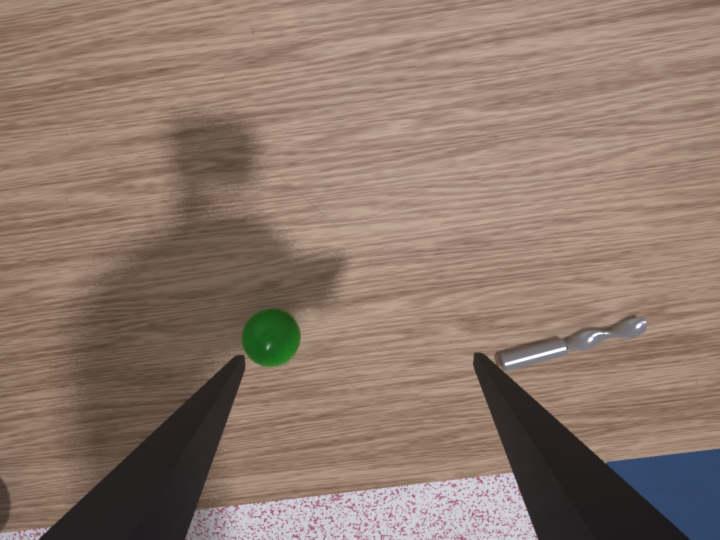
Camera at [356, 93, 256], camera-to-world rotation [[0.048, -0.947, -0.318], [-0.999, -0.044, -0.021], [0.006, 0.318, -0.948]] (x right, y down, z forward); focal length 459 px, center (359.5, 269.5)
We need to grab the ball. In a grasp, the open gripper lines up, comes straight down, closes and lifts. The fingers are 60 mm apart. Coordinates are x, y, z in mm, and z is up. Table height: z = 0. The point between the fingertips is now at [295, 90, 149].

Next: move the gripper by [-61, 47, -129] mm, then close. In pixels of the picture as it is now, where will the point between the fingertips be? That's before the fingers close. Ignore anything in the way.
[271, 337]

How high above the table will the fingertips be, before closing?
20 mm

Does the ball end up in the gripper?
Yes.
